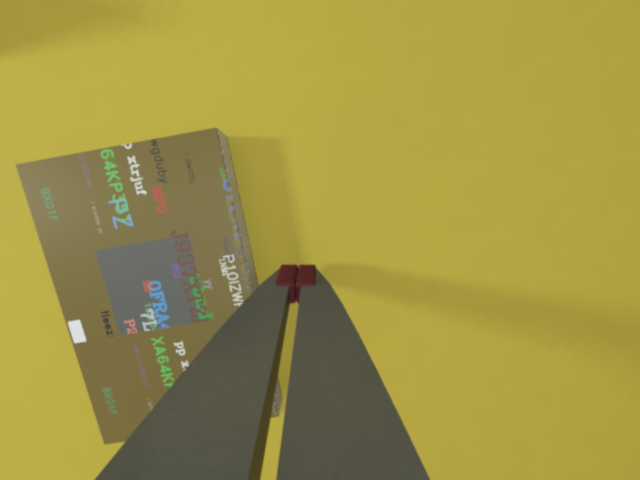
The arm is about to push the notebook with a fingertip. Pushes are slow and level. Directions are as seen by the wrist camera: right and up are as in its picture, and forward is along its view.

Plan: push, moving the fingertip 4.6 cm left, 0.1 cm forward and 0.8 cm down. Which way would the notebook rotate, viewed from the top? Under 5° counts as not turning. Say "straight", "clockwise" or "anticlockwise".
straight

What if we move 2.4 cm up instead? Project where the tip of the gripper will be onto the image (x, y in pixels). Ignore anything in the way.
[298, 223]

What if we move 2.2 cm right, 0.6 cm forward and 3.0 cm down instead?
[343, 331]

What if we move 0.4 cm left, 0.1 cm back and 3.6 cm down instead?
[289, 350]

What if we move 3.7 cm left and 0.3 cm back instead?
[218, 274]
